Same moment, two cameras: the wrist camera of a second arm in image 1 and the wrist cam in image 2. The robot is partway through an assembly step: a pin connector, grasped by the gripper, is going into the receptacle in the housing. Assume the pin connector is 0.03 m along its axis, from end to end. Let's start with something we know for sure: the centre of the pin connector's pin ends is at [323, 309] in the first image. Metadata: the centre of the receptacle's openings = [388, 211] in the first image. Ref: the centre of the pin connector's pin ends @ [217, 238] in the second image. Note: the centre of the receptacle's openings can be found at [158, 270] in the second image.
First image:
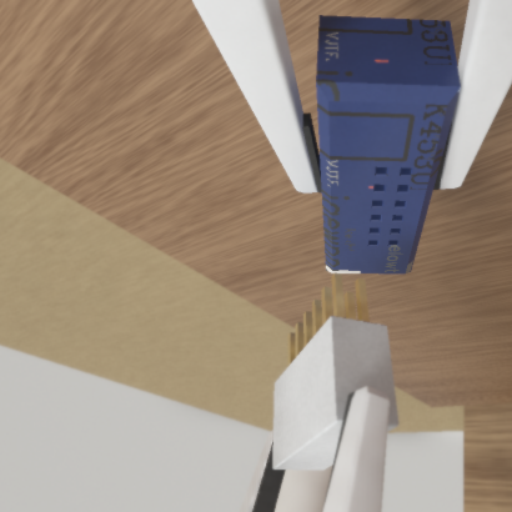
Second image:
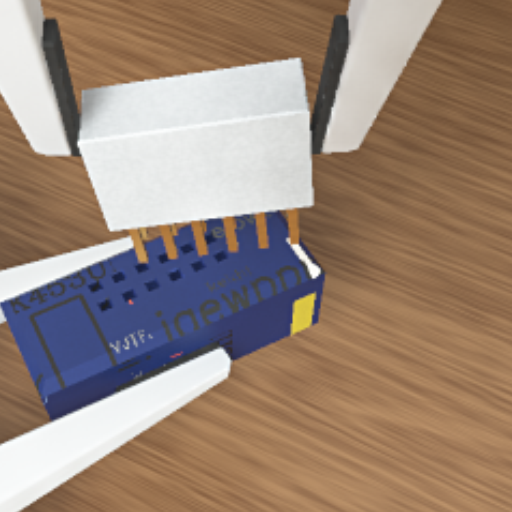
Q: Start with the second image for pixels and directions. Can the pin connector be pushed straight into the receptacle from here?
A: Not yet. Swing the pin connector's tail end 6° right, pivoting on its leading end. Turn it 25° counterclockwise, as seen from its tail end. Shift the pin connector 11 mm left and 11 mm to the far side. Then push it straight in.
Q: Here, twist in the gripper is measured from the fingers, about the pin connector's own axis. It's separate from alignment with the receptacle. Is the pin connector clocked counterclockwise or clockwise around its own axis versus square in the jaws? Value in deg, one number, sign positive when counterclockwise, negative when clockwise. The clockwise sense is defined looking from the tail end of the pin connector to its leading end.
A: 1
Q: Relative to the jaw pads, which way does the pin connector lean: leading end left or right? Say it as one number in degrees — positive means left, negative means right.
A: -8
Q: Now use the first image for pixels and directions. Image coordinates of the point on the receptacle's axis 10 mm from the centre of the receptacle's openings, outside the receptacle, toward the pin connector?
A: [390, 248]
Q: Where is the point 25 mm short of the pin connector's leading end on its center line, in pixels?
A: [327, 423]
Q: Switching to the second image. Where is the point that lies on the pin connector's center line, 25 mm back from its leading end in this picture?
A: [195, 126]
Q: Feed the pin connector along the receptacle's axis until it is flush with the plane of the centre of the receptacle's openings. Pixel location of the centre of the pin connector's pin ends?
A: [220, 310]
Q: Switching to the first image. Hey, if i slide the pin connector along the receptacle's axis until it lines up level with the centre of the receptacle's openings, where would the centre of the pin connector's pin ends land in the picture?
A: [325, 227]
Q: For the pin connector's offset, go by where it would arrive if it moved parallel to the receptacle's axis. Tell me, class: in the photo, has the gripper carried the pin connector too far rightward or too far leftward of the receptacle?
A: It has carried it too far leftward.
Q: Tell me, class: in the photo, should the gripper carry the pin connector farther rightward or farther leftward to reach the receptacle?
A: It should carry it farther rightward.
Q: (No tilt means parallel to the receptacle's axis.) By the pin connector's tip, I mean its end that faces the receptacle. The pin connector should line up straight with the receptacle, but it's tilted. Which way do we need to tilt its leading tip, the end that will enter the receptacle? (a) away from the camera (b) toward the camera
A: b
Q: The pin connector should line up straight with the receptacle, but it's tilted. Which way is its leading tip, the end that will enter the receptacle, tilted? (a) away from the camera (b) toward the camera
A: a
